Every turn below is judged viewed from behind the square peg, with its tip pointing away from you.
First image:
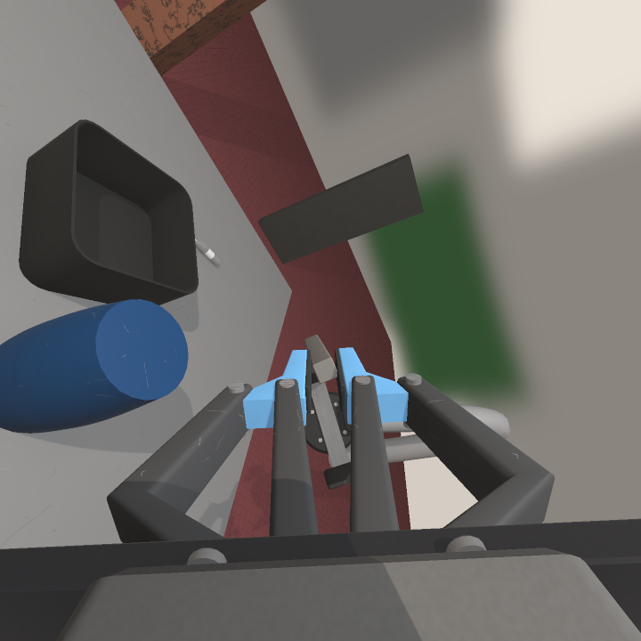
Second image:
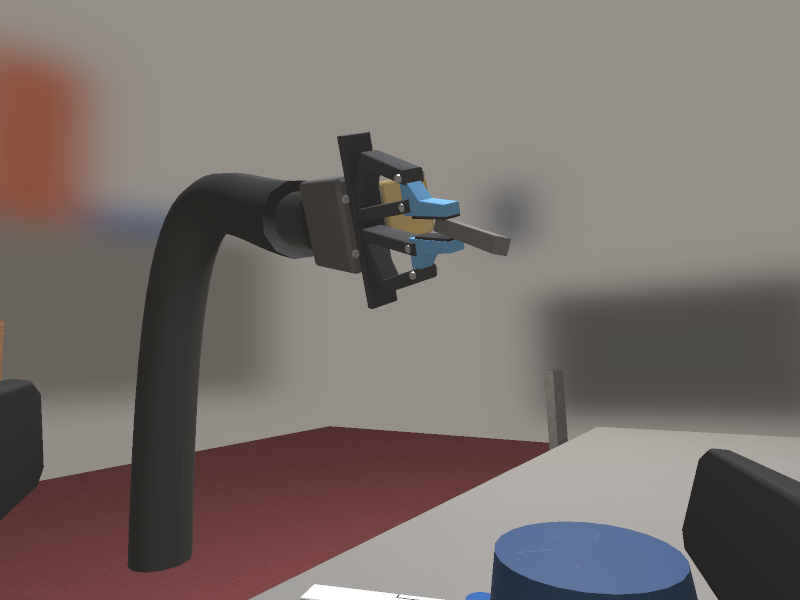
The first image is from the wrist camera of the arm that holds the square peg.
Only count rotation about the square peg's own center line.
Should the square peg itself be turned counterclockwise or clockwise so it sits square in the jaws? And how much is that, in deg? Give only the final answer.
20 degrees clockwise
